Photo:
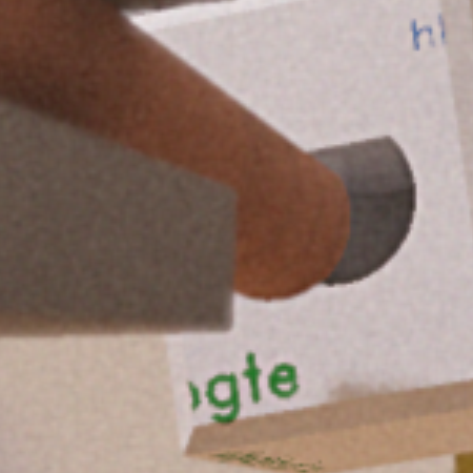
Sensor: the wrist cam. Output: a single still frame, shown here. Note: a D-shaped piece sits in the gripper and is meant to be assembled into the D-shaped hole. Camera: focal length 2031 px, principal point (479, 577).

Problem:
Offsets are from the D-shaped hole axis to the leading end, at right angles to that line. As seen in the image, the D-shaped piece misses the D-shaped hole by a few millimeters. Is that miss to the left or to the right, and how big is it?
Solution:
To the left, 1.1 mm
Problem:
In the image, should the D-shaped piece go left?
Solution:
No
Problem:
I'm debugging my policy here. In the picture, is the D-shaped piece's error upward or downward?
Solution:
Downward
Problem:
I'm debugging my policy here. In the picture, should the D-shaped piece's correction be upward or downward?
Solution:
Upward
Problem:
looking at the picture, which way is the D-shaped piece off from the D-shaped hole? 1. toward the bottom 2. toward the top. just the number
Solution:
1
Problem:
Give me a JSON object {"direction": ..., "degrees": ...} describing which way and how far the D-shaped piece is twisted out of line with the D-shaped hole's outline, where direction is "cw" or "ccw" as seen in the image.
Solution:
{"direction": "cw", "degrees": 12.4}
